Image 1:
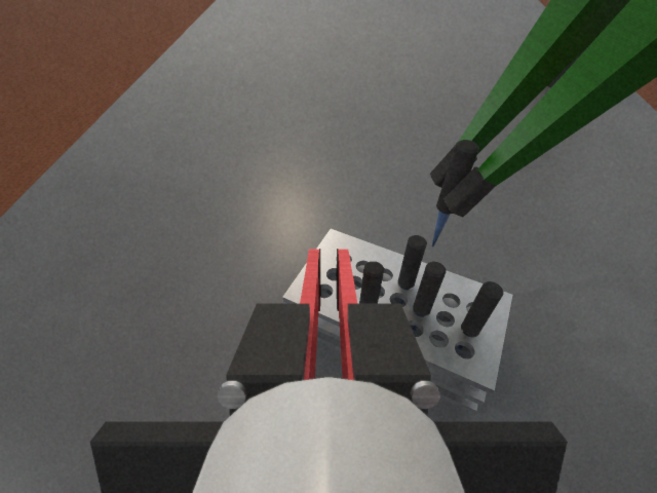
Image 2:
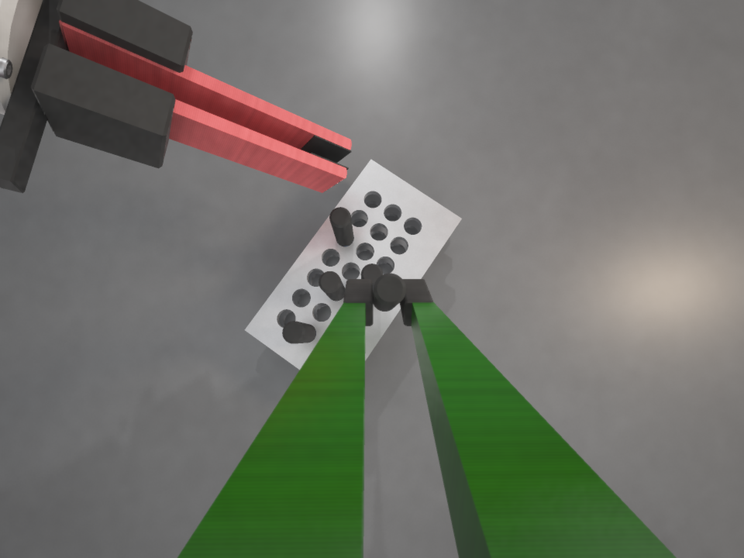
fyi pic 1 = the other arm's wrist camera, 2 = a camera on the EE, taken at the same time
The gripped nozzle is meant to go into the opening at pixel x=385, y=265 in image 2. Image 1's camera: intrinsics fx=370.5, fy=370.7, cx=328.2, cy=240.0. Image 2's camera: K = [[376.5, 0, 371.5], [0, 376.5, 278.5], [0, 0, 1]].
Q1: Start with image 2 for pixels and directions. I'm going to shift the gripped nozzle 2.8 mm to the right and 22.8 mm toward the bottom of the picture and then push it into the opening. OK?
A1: No. That move goes the wrong way. Shift the gripped nozzle 2.8 mm to the right and 22.8 mm toward the top of the picture. Then slide it straight in.
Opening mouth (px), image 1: (384, 274)
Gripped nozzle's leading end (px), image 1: (432, 246)
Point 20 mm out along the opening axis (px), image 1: (389, 252)
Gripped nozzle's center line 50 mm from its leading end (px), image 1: (459, 169)
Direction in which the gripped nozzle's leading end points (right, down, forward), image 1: [-0.03, 0.68, 0.73]
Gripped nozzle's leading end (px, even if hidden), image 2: (382, 304)
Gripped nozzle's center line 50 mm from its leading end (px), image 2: (387, 293)
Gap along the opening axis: 24.5 mm
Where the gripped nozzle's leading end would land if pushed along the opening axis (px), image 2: (380, 308)
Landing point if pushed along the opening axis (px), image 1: (423, 274)

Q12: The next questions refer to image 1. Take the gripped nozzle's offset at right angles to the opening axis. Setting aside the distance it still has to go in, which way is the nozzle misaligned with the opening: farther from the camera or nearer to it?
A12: Farther

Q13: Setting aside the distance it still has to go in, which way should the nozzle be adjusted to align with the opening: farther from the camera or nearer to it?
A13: Nearer
